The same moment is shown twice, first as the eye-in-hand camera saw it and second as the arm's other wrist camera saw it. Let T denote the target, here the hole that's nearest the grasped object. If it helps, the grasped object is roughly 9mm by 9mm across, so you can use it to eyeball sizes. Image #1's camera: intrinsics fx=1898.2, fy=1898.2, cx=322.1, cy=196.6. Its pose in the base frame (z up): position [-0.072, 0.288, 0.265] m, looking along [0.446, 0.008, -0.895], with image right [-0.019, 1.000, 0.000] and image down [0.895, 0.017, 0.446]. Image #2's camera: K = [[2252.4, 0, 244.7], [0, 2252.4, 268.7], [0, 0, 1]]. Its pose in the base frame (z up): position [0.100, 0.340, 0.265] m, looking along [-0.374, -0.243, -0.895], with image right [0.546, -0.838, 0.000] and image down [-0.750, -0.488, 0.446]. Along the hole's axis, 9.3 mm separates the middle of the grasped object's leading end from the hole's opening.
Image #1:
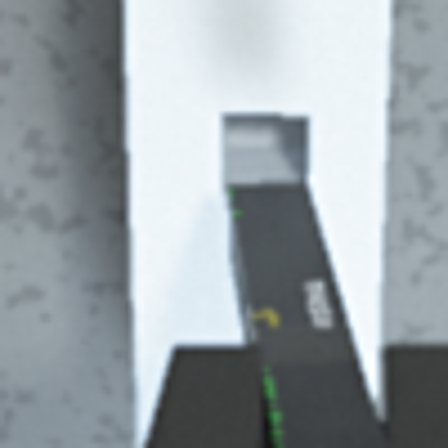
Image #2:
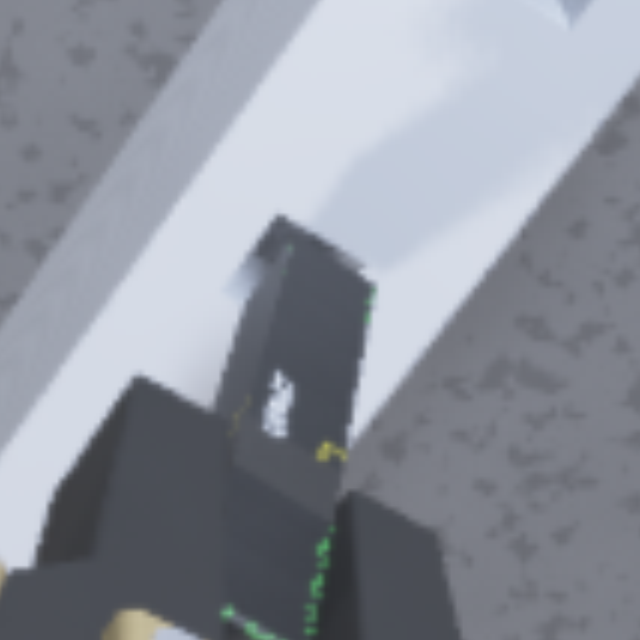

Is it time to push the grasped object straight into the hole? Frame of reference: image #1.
Not yet. Swing the grasped object's tail end 7 degrees left and 4 degrees away from the camera, pivoting on its tip. Shift the grasped object 1 mm left and 3 mm toward the camera. Then push it straight in.

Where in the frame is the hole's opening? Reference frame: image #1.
[265, 154]

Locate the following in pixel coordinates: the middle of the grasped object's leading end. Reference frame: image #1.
[268, 218]

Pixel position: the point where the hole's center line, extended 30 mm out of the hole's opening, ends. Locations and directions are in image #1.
[257, 282]

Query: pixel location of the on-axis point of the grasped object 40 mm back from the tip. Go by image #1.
[309, 395]

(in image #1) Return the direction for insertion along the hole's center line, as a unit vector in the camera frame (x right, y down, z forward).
[0.00, -0.45, 0.90]

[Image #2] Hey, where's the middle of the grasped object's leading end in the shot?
[310, 292]

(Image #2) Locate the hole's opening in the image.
[293, 278]

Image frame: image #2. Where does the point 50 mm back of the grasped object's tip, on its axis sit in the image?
[237, 592]

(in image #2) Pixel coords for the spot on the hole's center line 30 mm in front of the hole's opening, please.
[299, 436]

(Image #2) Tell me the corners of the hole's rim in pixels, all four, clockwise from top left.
[278, 212], [366, 264], [307, 343], [219, 292]

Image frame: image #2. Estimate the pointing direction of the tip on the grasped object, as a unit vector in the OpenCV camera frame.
[0.13, -0.43, 0.89]

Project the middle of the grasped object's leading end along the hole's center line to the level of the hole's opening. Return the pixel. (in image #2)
[307, 248]

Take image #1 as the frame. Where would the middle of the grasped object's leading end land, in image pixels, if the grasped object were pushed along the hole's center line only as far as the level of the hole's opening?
[270, 181]
